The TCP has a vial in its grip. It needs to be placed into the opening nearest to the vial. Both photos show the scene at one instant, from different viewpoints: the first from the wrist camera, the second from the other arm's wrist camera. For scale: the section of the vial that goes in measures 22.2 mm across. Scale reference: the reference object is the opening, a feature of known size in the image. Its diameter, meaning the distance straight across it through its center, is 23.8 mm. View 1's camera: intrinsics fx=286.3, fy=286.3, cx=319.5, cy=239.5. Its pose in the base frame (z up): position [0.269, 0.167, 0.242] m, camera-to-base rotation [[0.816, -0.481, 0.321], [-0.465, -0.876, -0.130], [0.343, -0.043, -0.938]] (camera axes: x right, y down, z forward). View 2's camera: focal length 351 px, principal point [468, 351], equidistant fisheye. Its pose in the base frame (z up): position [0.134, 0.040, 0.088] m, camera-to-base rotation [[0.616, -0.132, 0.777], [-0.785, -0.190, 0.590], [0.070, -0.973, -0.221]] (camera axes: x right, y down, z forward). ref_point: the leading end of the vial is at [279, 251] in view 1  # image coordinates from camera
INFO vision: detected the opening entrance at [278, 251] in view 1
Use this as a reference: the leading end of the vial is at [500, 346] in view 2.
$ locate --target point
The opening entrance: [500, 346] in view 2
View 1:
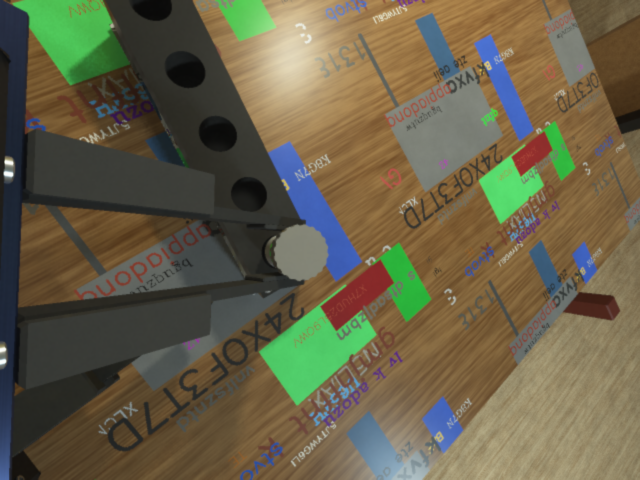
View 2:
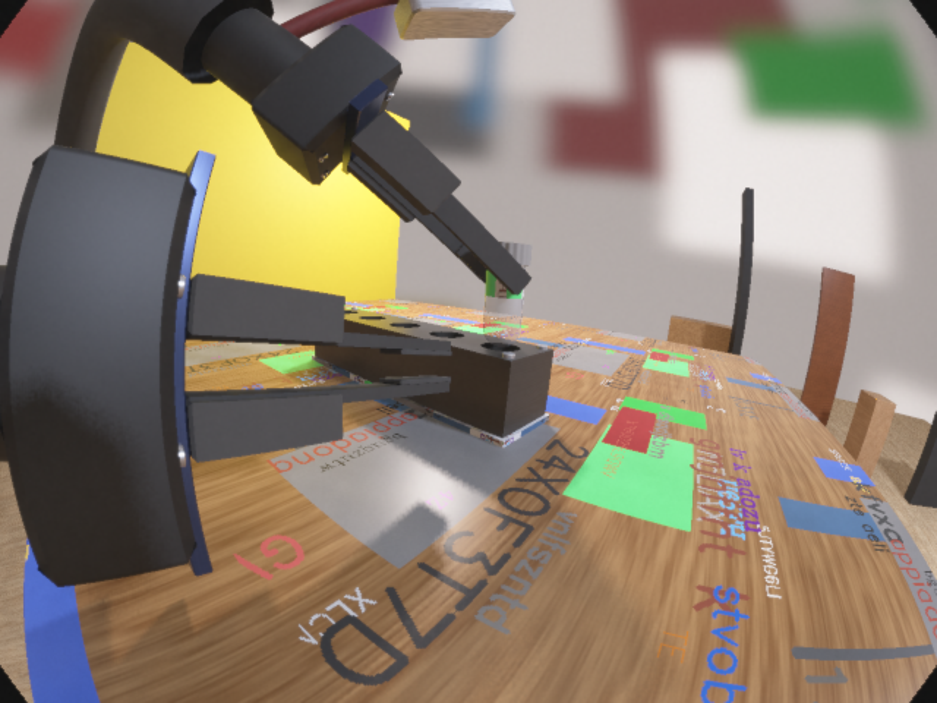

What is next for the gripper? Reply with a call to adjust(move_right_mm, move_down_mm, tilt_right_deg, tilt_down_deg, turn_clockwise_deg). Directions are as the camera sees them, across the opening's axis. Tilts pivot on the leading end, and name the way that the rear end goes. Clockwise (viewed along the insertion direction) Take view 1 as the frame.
adjust(0.0, 0.3, 1, -1, 0)
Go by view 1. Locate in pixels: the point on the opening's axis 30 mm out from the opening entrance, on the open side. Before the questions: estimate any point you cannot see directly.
[289, 251]
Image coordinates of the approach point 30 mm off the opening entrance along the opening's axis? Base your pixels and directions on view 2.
[505, 295]
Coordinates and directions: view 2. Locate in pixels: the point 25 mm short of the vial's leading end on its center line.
[503, 304]
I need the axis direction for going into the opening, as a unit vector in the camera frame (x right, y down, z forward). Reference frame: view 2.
[-0.07, 0.97, 0.22]
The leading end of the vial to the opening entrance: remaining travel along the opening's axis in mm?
0.2 mm
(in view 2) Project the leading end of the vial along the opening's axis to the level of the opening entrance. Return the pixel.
[500, 346]
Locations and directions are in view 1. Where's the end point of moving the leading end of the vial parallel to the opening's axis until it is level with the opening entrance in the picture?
[278, 251]
